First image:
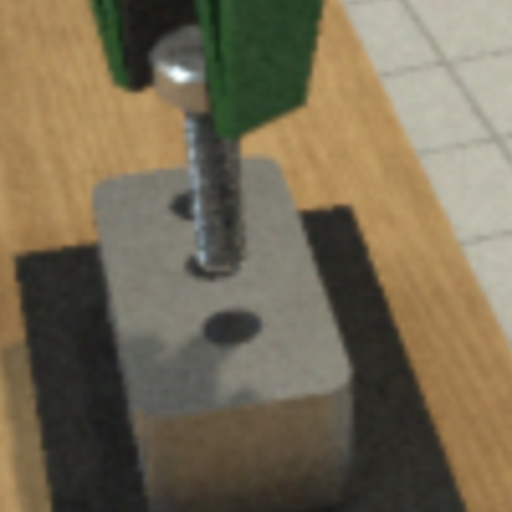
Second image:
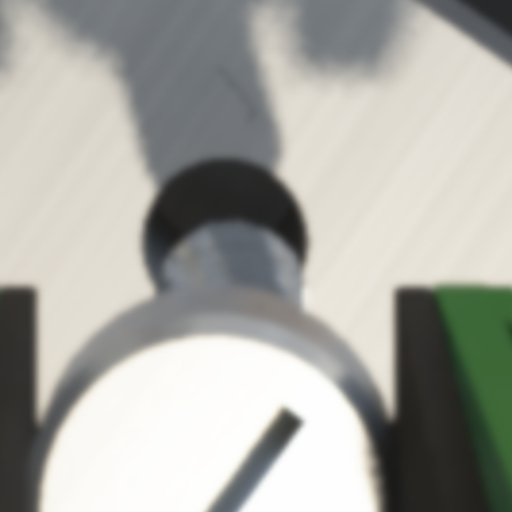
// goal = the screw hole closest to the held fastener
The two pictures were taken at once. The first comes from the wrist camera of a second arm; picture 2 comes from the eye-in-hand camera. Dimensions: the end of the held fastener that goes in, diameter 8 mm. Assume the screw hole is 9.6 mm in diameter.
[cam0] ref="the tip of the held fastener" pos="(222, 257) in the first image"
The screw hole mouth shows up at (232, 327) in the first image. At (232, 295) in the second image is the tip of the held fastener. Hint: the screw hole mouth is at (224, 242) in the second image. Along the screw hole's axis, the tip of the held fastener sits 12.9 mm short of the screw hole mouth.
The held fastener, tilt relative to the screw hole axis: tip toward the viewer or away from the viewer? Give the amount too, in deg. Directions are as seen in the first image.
Away, 1°
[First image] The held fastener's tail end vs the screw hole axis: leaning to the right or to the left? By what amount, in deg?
Right, 1°
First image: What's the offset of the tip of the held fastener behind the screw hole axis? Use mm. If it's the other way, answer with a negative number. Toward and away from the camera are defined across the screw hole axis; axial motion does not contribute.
+0.2
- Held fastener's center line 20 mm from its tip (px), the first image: (213, 144)
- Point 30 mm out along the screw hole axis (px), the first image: (214, 161)
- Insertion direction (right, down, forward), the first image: [0.03, 0.76, 0.65]
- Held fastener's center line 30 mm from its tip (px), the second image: (216, 467)
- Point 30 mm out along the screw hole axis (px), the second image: (226, 384)
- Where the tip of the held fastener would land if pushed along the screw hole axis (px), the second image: (231, 241)
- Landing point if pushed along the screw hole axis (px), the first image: (230, 326)
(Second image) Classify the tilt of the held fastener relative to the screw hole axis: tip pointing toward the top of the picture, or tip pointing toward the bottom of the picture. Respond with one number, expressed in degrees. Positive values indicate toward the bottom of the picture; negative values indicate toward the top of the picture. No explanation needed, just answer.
0
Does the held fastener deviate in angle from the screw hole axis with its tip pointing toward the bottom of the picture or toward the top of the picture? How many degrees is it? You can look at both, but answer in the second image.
0°
